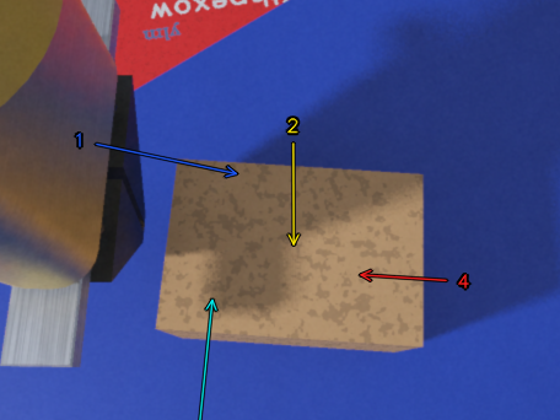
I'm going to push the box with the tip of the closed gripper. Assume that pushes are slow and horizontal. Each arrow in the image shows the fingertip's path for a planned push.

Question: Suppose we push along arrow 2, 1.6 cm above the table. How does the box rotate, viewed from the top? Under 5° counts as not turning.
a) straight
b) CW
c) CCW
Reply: a
